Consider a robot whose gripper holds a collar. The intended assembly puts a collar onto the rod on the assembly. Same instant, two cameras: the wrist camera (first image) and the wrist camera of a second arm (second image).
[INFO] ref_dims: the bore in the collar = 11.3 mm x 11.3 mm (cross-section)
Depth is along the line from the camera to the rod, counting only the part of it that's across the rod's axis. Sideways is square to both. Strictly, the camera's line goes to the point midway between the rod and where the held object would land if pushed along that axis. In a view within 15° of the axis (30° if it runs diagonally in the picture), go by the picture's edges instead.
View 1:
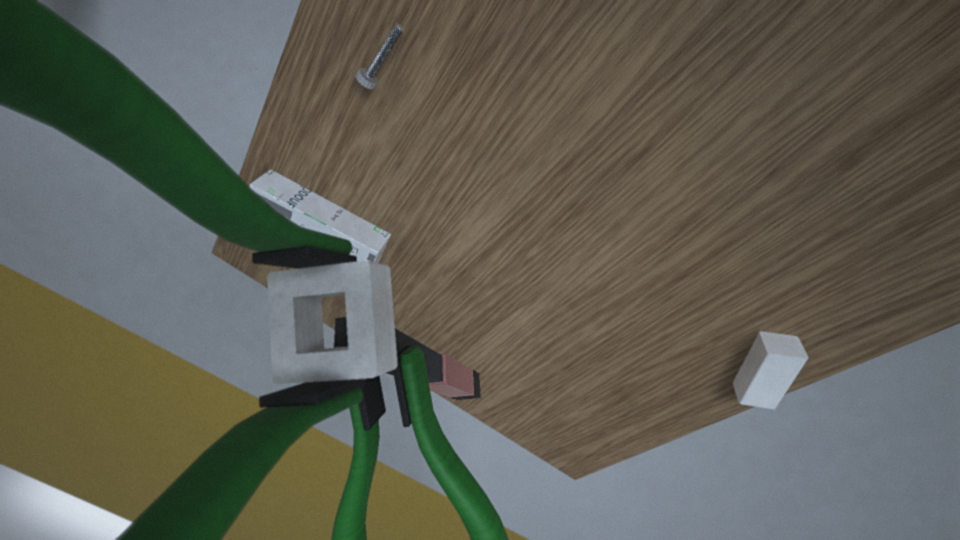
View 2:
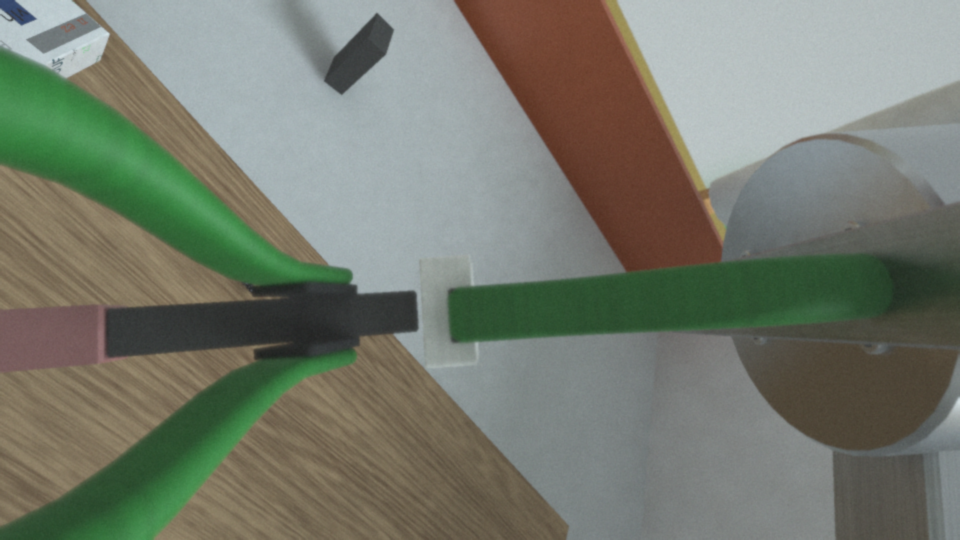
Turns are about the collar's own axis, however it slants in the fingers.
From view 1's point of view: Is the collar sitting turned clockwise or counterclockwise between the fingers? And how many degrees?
0.0°
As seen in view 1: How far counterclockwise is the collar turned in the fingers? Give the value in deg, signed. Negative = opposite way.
0.0
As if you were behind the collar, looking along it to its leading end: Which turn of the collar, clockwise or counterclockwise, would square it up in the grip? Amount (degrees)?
0.0°
